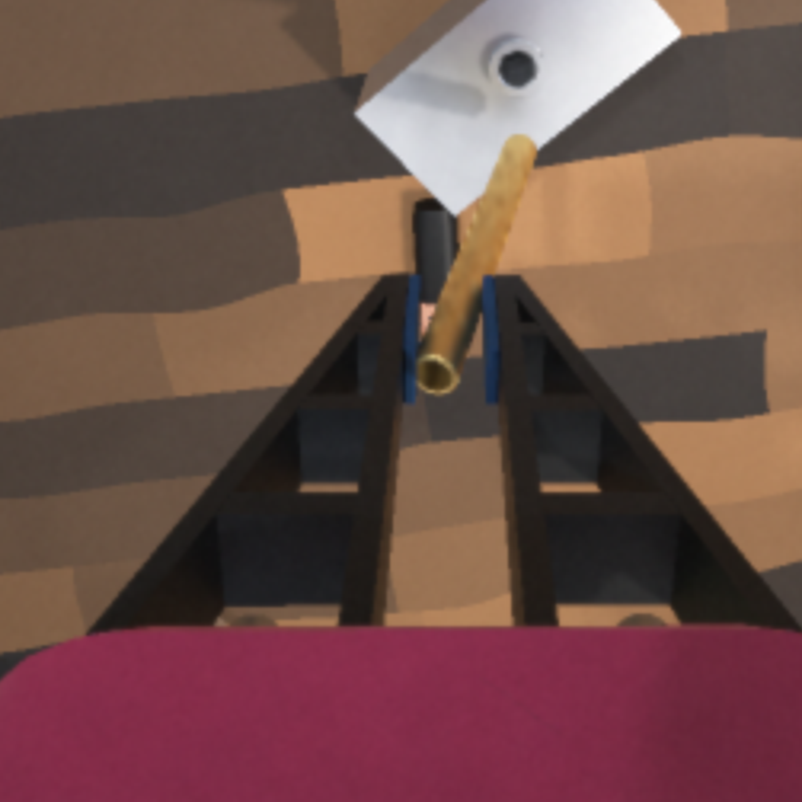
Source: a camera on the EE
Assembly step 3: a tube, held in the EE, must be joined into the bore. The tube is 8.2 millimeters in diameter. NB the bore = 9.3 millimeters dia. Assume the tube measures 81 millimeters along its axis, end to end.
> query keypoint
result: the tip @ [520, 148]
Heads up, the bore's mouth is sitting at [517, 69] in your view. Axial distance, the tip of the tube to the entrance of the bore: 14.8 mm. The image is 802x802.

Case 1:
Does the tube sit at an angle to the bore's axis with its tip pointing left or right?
right
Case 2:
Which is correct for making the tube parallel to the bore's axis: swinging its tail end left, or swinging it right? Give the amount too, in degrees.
right, 15°
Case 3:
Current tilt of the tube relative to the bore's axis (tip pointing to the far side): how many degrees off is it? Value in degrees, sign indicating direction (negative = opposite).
-4
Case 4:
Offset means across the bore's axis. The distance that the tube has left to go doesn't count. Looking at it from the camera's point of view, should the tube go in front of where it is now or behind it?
front
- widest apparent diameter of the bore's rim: 37 px
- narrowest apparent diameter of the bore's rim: 35 px
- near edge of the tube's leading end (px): [516, 133]
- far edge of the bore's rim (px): [520, 86]
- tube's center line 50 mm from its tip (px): [475, 266]
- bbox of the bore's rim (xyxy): [499, 52, 535, 87]
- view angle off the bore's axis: 16°
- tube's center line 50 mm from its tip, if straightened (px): [537, 242]
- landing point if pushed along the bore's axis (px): [516, 128]
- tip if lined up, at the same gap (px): [521, 86]
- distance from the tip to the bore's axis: 16 mm
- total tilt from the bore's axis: 15°
